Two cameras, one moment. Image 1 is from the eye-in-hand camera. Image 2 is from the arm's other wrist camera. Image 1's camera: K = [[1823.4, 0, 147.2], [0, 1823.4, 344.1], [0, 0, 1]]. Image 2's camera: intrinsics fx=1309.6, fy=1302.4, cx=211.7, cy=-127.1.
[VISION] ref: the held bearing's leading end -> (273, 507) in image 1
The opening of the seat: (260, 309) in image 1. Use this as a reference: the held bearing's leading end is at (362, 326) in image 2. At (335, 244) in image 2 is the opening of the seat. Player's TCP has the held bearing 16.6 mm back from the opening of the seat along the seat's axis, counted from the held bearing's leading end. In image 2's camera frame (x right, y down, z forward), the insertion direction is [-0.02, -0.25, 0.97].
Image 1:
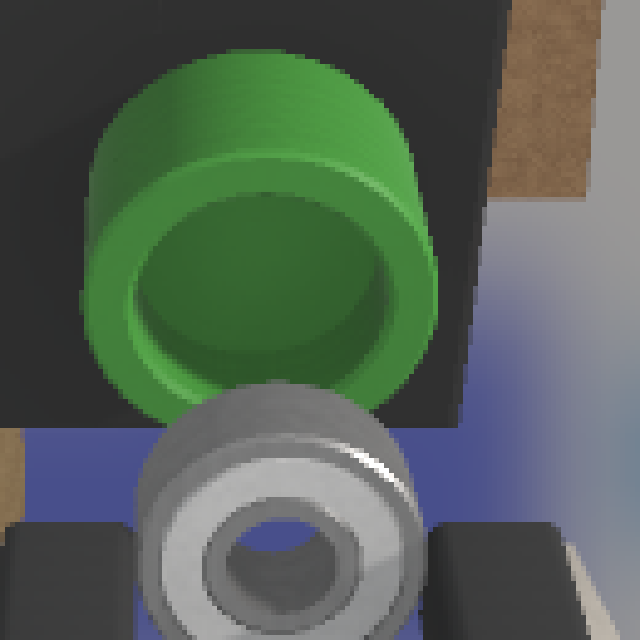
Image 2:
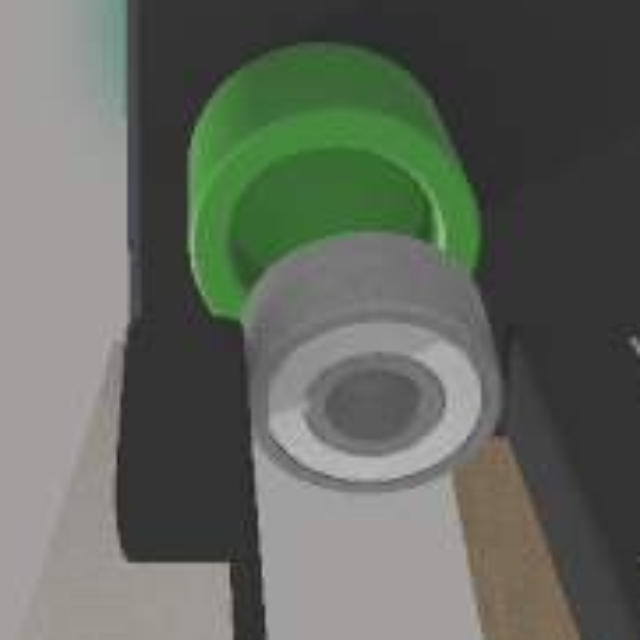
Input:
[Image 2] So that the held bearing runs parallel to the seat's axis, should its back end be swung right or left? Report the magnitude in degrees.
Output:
3° right
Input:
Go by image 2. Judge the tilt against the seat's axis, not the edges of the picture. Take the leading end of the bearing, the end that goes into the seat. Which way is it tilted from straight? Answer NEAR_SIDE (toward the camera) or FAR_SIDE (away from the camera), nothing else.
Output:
NEAR_SIDE
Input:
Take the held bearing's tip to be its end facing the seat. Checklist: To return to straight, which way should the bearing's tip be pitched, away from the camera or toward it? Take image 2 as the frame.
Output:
The tip should be pitched 10° away from the camera.
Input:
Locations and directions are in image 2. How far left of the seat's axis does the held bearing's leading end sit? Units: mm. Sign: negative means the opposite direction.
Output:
-0.6
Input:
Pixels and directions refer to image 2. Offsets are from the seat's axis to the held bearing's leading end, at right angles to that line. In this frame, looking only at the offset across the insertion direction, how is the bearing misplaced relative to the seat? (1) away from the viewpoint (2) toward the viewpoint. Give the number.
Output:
2
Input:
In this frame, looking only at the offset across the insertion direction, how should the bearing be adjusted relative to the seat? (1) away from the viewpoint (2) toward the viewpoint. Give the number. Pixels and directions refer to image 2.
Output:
1
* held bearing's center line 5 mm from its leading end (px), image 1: (279, 549)
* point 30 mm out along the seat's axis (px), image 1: (288, 622)
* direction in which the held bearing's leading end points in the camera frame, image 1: [-0.01, -0.42, 0.91]
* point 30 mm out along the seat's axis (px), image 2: (390, 504)
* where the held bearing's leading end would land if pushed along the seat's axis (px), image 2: (335, 208)
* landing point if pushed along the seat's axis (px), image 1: (259, 348)
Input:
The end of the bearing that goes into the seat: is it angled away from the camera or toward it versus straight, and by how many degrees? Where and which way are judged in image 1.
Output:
Away from the camera, 11°
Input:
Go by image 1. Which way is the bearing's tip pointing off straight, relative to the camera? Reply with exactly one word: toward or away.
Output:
away
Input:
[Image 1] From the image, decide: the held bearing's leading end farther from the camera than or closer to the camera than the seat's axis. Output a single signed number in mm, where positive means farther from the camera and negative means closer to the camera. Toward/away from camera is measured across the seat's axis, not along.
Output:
3.3
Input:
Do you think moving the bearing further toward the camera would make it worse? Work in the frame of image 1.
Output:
No
